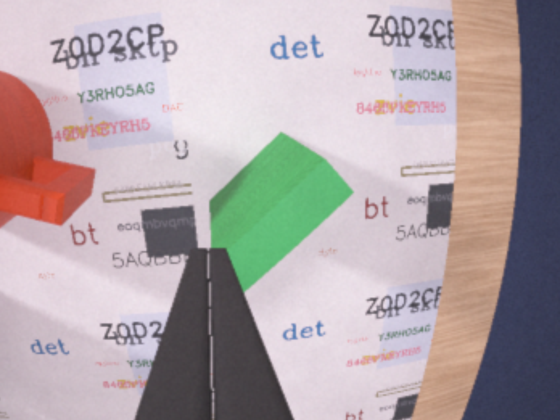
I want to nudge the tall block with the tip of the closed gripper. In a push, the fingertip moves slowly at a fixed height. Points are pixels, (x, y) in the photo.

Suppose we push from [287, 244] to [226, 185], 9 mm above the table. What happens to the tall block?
It slides, and turns clockwise by about 50° (seen from above).
